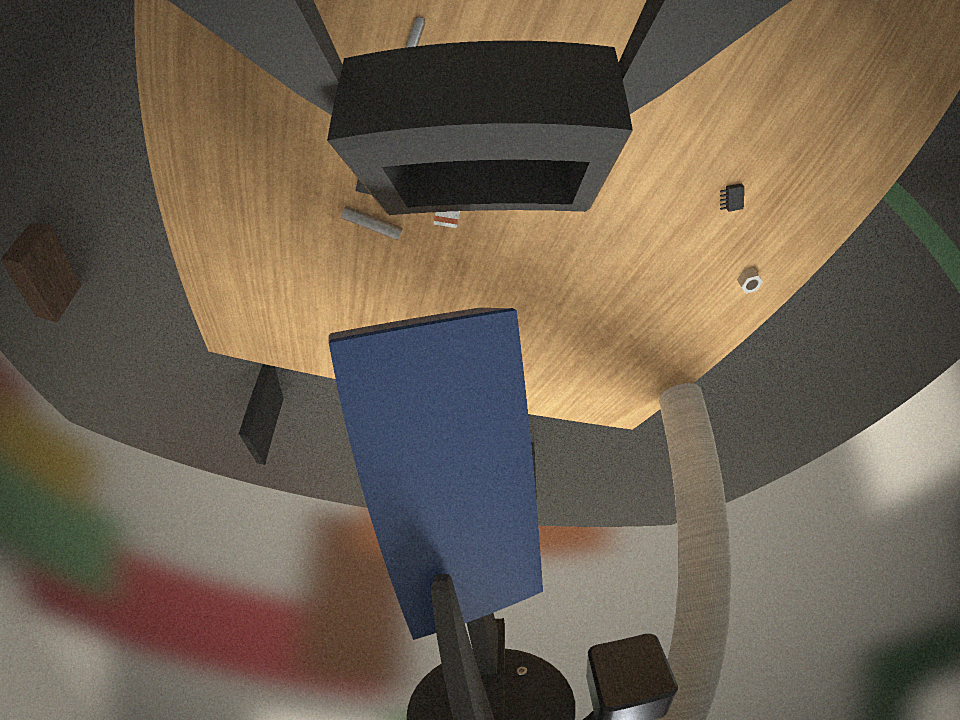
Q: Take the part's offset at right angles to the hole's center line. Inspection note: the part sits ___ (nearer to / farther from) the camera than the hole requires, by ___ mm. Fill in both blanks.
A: Farther from, 9 mm

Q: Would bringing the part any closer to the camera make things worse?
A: No

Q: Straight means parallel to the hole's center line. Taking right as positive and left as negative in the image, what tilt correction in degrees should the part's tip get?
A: 8.4°

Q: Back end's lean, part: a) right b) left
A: a

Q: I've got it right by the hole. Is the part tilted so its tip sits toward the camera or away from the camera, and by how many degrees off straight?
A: Tip toward the camera, 10.6°

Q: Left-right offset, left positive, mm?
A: 16 mm

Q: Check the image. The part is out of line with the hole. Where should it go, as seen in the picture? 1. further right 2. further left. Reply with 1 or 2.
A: 1
